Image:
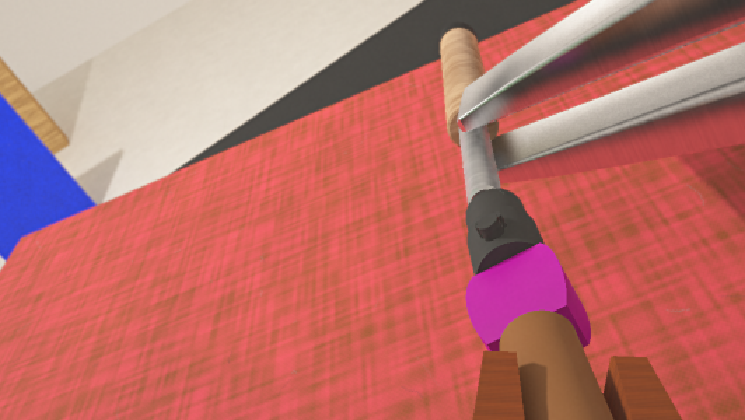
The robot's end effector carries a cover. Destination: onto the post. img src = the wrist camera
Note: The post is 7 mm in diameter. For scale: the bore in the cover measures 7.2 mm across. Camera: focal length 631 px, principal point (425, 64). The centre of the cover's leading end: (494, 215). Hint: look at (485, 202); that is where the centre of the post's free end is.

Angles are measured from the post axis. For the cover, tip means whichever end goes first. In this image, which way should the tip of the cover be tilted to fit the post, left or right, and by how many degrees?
Right, 4 degrees
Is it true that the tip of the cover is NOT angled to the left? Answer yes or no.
no
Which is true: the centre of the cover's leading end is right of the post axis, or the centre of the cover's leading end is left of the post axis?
right
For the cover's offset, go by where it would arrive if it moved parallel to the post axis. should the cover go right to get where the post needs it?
no
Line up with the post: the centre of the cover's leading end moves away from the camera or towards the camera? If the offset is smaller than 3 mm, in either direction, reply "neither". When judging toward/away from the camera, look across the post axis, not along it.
neither
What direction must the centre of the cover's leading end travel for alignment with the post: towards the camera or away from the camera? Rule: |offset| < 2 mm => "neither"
neither
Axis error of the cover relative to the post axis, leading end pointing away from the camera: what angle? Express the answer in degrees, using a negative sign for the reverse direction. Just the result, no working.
5
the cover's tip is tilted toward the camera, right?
no
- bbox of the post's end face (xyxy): [470, 189, 500, 215]
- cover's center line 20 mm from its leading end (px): (515, 277)
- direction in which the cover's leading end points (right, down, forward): [-0.06, -0.25, 0.97]
